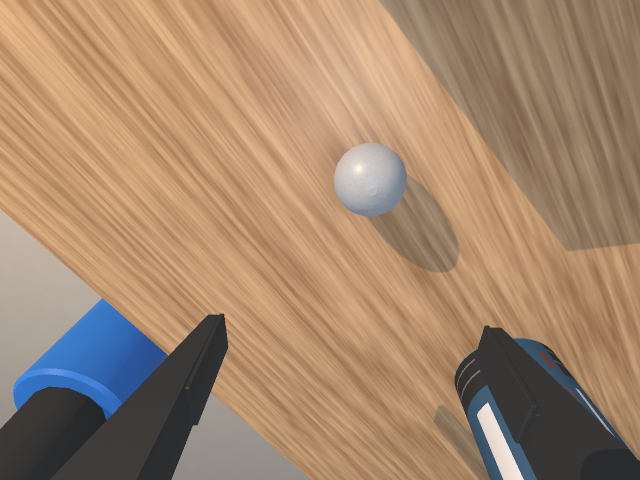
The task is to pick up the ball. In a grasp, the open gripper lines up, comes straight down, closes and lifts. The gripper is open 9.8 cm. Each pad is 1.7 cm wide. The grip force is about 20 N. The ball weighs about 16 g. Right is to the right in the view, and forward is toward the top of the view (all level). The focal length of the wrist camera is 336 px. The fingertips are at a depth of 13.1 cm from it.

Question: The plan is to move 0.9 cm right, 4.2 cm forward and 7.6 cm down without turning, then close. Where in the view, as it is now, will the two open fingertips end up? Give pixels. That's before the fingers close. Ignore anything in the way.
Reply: (275, 173) and (458, 179)

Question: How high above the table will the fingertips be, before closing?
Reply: 1.2 cm

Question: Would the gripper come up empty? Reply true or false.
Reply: false

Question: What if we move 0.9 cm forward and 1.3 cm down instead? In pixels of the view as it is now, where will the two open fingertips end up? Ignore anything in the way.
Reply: (233, 290) and (471, 301)
